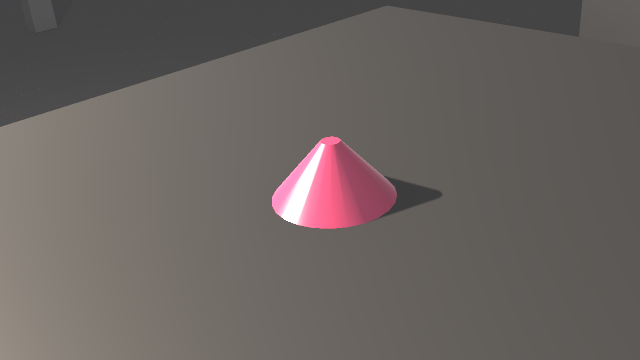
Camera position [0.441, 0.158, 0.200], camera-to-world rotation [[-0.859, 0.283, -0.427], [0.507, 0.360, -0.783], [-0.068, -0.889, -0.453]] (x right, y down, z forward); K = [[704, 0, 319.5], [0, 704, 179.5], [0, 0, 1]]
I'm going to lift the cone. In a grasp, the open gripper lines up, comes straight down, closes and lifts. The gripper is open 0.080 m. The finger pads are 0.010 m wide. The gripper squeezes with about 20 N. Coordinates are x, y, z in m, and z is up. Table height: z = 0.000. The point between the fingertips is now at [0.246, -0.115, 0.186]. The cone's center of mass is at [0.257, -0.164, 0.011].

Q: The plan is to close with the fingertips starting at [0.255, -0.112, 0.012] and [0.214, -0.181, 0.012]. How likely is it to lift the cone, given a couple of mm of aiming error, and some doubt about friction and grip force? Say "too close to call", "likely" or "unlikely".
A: unlikely
